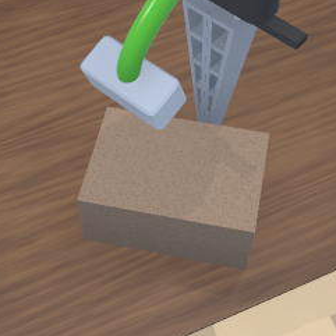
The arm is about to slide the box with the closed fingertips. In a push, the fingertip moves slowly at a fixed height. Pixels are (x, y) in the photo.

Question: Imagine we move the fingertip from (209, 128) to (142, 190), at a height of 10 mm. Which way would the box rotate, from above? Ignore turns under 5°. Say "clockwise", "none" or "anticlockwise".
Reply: anticlockwise
